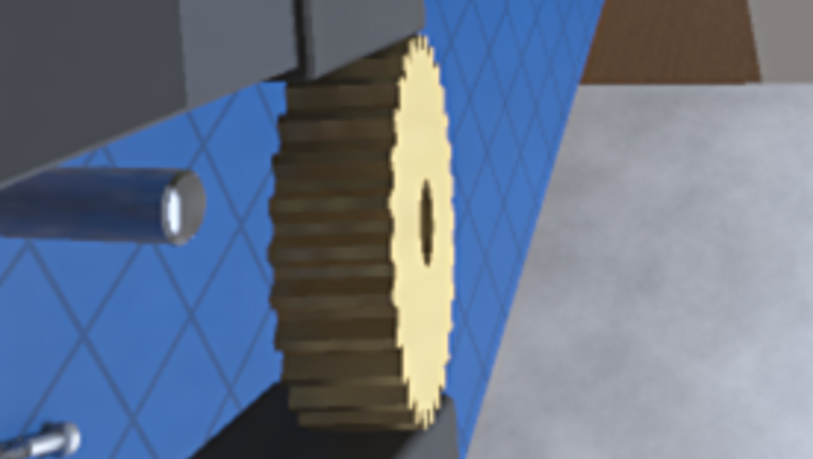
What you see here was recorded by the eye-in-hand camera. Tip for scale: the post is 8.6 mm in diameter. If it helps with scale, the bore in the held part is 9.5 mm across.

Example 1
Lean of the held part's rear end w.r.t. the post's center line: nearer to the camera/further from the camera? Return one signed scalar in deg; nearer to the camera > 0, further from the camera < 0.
-14
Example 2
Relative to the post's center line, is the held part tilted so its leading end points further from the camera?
No
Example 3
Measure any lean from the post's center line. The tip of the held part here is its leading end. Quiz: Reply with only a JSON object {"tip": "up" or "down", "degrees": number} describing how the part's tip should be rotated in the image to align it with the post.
{"tip": "up", "degrees": 4}
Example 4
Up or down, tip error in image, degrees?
Down 4°
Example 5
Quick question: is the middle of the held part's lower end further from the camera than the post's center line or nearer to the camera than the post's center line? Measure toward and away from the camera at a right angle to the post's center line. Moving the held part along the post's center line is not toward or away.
Further
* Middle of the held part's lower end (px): (320, 226)
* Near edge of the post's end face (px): (169, 206)
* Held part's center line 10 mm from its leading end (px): (408, 223)
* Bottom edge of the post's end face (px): (184, 239)
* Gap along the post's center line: 17 mm
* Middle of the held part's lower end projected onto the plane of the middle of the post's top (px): (193, 221)
